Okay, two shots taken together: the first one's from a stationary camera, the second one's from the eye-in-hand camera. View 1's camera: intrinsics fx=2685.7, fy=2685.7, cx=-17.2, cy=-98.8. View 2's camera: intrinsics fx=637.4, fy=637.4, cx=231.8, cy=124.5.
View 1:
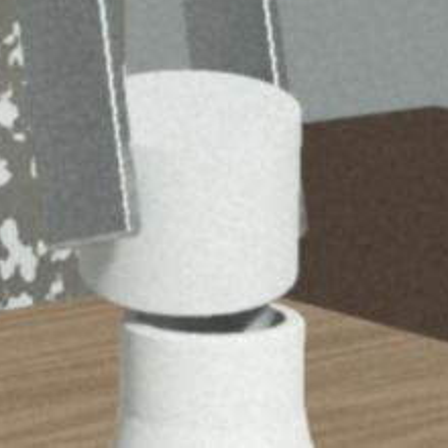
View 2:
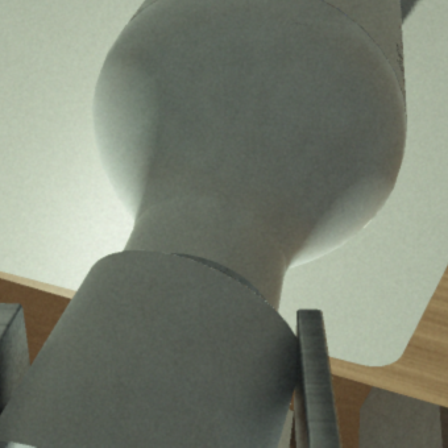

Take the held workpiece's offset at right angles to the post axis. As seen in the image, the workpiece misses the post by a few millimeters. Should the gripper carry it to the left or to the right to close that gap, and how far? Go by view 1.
To the right, 3.5 mm

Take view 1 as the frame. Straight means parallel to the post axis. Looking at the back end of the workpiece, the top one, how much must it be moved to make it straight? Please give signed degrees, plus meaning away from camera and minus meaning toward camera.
+12°

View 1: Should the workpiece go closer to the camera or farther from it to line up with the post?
Closer

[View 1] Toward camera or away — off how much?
5.8 mm away from the camera.

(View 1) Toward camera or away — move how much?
5.8 mm toward the camera.
